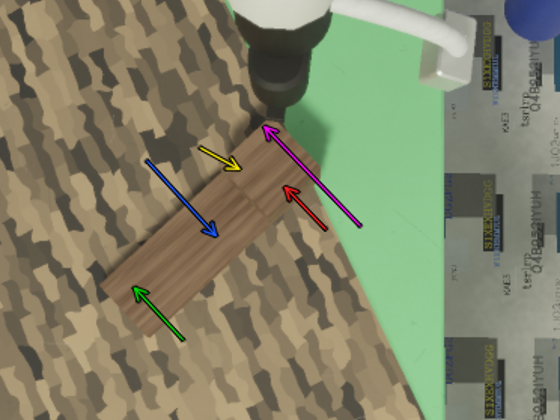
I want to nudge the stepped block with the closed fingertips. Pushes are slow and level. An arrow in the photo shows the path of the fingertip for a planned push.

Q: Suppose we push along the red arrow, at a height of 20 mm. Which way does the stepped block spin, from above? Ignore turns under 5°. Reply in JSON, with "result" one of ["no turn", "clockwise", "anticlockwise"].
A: {"result": "anticlockwise"}
